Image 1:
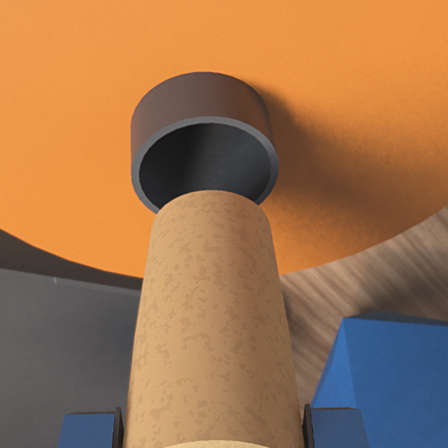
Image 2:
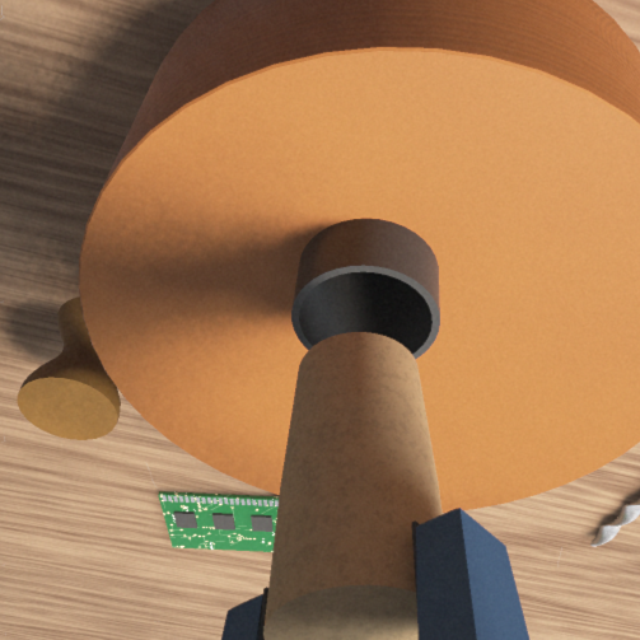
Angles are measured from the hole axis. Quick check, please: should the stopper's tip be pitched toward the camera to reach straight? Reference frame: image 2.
Yes

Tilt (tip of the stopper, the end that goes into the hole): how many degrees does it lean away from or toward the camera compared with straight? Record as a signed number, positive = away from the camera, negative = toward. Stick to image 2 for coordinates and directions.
2°

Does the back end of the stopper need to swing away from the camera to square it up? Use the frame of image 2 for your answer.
Yes

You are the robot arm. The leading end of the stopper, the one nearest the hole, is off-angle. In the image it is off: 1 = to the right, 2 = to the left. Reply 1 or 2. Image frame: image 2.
2

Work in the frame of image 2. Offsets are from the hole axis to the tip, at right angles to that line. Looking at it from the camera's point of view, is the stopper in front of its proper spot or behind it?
front

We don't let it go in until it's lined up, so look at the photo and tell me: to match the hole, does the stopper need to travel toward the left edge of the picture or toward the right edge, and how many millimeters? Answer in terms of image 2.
Toward the right edge, 0.6 mm
